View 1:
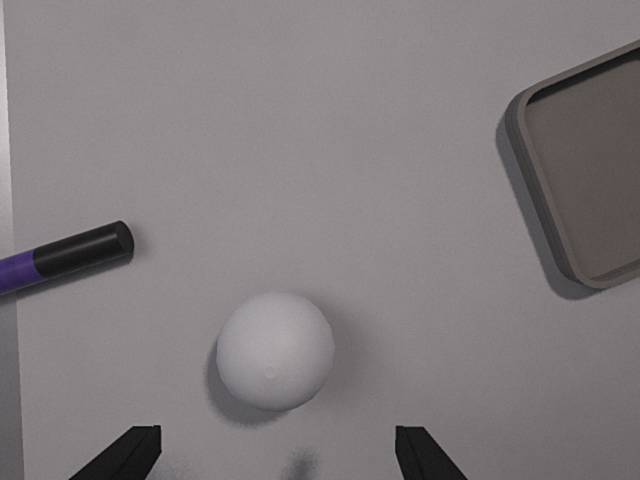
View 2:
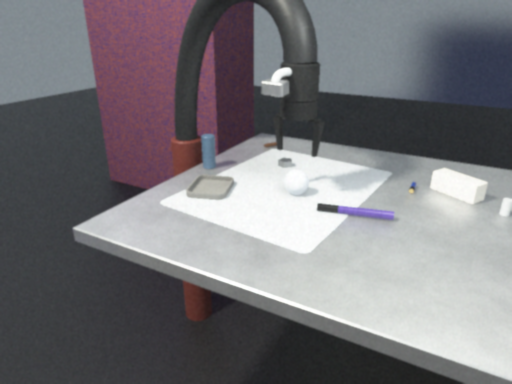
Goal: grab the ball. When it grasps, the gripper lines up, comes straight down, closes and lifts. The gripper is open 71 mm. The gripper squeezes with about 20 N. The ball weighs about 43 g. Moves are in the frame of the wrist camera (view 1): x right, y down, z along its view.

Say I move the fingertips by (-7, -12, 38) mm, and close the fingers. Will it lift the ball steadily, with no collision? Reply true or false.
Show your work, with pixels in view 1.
Open fingertips: (179, 362) and (359, 363)
Their height above the table: 47 mm
Way in: clear.
The fingers overlap it by 5 mm from their tips.
They meet a corner or a slope.
That's too steep for friction to hold.
Answer: false

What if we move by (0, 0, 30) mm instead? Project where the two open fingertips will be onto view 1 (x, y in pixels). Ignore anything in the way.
(191, 401) and (381, 401)

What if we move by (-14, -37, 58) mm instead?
(179, 294) and (340, 295)

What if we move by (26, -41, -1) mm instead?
(247, 304) and (480, 305)

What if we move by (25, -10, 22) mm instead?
(253, 382) and (453, 382)

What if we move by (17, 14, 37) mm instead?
(241, 430) and (422, 430)

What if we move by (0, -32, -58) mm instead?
(34, 410) and (454, 411)
